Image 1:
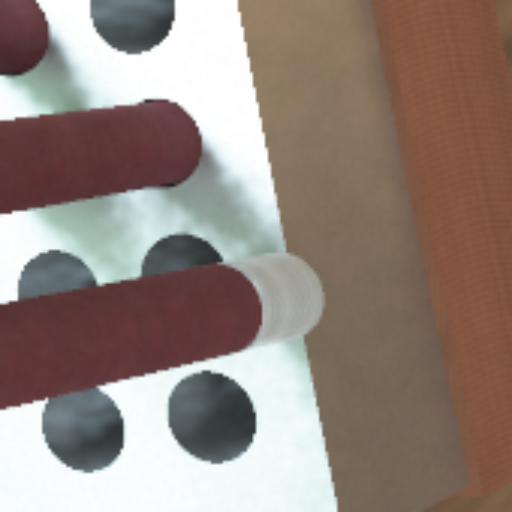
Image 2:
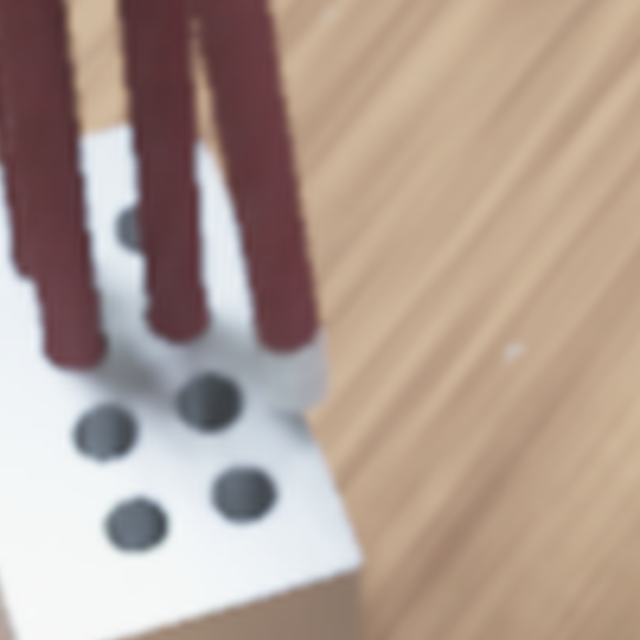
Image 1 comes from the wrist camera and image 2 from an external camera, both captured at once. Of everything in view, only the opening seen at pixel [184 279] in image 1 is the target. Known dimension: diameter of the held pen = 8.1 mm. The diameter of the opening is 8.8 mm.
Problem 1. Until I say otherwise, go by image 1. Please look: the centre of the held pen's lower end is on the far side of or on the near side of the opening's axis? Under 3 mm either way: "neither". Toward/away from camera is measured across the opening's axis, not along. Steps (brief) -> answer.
Image 1: leading end at (286, 294), opening at (184, 279)
Image 2: leading end at (297, 387), opening at (210, 403)
Let g be the gap along the axis, d the offset away from image 1's camera, and s the offset downward in image 1
s ≈ 3.9 mm
In image 1 it looks -8.2 mm out along the axis: 0.4 g + 0.92 d - 0.02 s = -8.2
In image 2 it looks 1.1 mm out along the axis: 0.54 g - 0.32 d - 0.78 s = 1.1
Solving: g = 1.9 mm, d = -9.7 mm
Final answer: Near side
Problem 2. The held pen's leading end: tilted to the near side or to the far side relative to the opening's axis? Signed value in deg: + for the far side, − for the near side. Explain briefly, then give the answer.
If it were straight, the held pen would be seen about 22° from end-on
It's seen about 26° from end-on
Its back end leans 26 - 22 = 4° to the far side, so its leading end points to the near side
Final answer: -4
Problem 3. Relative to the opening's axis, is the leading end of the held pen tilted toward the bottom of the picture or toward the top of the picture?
Down
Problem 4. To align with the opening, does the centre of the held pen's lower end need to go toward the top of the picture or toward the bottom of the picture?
Up
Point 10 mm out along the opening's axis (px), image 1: (141, 290)
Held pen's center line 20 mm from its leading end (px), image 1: (182, 317)
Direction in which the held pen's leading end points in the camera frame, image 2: [0.12, 0.36, 0.93]
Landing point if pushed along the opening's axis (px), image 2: (297, 396)
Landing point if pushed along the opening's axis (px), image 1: (293, 292)
